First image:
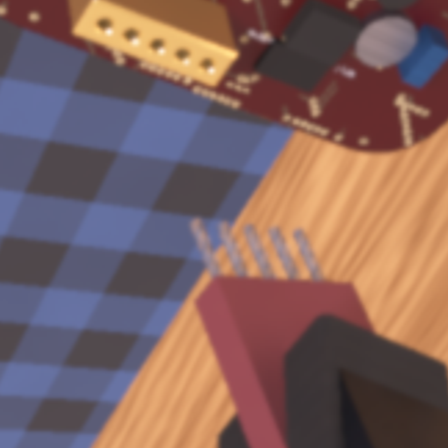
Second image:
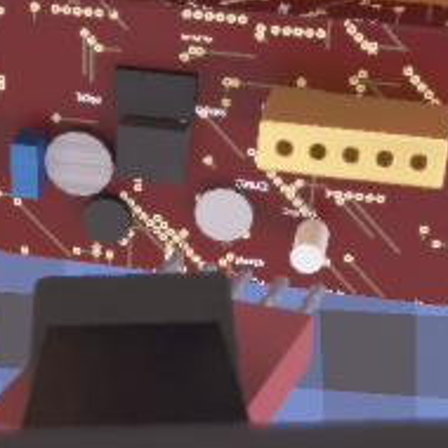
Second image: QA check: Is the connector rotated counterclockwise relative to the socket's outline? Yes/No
Yes
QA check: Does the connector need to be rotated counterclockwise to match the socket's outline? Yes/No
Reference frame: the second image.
No
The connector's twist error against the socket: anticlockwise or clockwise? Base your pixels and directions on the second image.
The twist error is anticlockwise.
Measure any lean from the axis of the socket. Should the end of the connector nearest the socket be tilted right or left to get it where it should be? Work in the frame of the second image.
left
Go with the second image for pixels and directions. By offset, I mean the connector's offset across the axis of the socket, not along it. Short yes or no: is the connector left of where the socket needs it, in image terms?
Yes
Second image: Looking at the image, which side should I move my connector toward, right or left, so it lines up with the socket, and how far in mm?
Right, 7 mm
